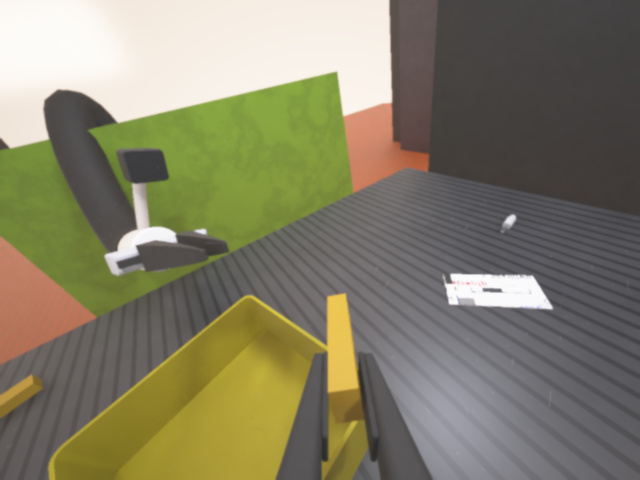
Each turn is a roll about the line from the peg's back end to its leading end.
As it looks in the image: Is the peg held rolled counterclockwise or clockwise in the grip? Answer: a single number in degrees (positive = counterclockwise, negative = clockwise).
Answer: 11

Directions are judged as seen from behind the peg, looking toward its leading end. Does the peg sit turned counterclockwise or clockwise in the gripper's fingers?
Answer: counterclockwise

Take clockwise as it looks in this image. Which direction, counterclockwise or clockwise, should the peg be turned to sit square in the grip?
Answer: clockwise

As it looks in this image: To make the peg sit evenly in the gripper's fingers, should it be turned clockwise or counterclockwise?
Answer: clockwise
